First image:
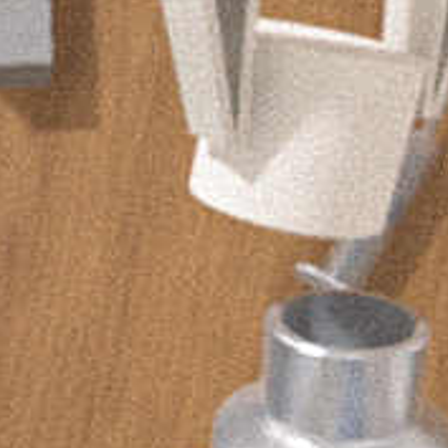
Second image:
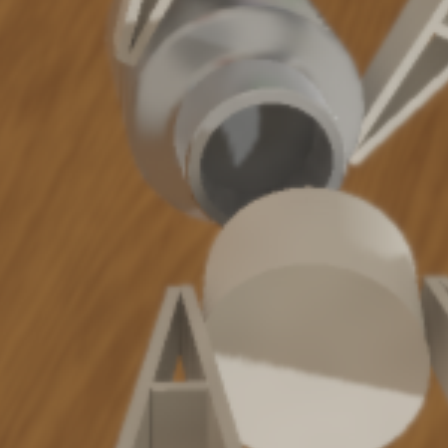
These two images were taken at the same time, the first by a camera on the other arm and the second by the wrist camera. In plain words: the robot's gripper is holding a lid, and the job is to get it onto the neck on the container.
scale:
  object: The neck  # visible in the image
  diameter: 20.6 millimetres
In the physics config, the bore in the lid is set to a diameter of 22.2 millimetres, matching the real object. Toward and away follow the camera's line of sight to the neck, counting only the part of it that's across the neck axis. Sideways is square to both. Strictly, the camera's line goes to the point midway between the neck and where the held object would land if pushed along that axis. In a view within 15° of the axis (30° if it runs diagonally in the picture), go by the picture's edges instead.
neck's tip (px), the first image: (347, 319)

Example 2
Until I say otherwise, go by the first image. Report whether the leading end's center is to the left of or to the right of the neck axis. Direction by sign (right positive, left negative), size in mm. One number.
-8.9

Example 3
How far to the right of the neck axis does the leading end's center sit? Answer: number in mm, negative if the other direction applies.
-8.9
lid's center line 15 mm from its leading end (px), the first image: (313, 90)
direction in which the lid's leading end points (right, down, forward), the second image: [0.19, -0.38, 0.90]

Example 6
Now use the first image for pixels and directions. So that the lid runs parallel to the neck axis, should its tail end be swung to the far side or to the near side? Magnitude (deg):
6.2° to the near side

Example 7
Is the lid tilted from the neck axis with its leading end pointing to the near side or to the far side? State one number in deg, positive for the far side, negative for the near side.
-6.2
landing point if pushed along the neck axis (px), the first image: (279, 295)

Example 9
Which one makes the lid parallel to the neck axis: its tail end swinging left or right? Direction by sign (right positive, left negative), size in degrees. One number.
-9.1
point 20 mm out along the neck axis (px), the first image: (362, 168)
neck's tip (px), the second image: (266, 165)
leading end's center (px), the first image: (285, 206)
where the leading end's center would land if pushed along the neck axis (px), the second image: (289, 236)
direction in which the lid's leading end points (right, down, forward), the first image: [-0.18, 0.92, 0.35]
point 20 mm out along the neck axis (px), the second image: (297, 232)

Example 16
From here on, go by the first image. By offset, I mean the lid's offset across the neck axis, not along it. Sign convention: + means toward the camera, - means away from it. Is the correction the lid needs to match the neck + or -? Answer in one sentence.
The correction is +.
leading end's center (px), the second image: (309, 280)
